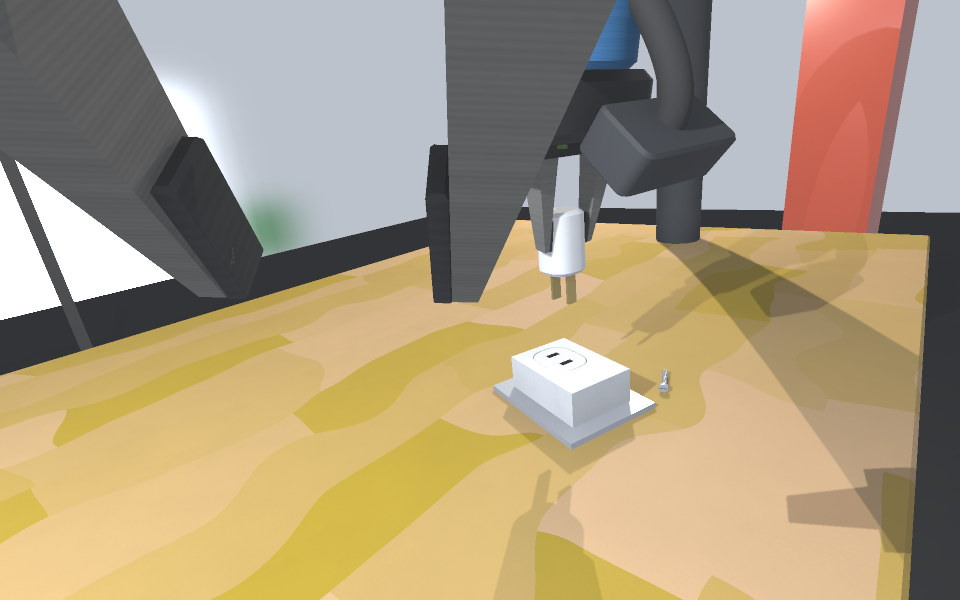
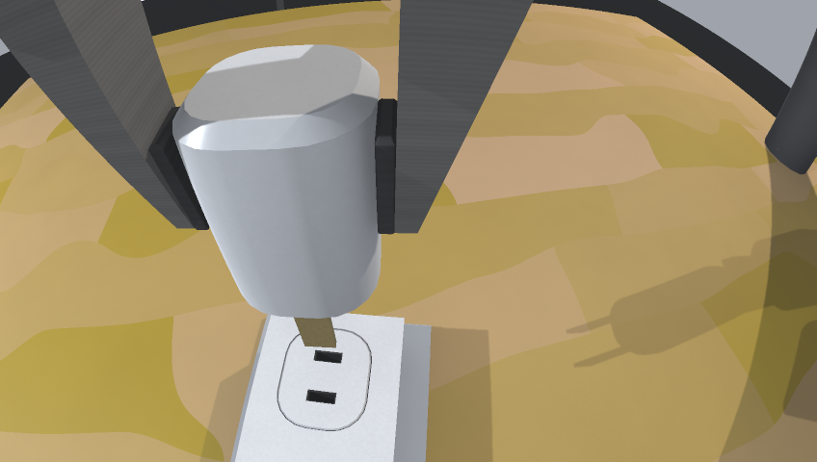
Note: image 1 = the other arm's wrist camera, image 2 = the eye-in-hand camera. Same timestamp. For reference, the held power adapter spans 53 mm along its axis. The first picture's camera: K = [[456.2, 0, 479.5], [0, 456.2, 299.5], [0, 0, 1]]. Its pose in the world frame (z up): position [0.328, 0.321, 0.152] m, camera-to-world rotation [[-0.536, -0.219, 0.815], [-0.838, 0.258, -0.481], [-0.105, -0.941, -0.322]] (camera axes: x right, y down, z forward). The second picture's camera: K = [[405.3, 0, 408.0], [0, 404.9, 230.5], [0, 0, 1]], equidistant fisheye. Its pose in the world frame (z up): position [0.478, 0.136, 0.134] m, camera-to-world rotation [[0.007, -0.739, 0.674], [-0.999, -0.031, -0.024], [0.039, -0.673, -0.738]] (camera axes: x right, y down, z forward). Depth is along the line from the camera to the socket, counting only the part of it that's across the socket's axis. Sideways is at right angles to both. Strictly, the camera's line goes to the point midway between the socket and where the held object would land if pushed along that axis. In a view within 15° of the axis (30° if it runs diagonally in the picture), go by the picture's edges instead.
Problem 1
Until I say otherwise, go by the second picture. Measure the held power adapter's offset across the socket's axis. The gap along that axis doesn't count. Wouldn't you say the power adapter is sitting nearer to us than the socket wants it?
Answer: Yes

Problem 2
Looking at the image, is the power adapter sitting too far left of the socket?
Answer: No

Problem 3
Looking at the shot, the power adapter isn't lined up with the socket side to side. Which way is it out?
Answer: Right
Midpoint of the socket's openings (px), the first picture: (559, 358)
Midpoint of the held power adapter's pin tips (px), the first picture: (563, 300)
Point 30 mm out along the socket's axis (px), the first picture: (557, 312)
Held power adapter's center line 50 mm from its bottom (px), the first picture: (559, 215)
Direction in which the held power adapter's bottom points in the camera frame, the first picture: [0.10, 0.94, 0.32]
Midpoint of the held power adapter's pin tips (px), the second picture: (324, 317)
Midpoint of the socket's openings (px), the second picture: (324, 376)
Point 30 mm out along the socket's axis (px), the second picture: (306, 326)
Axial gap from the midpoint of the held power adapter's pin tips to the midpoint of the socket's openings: 36.1 mm
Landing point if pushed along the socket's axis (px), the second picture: (341, 380)
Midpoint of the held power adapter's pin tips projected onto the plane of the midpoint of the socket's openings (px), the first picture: (566, 356)

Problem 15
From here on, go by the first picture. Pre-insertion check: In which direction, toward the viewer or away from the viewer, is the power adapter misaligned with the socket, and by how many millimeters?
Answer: Away from the viewer, 2.6 mm
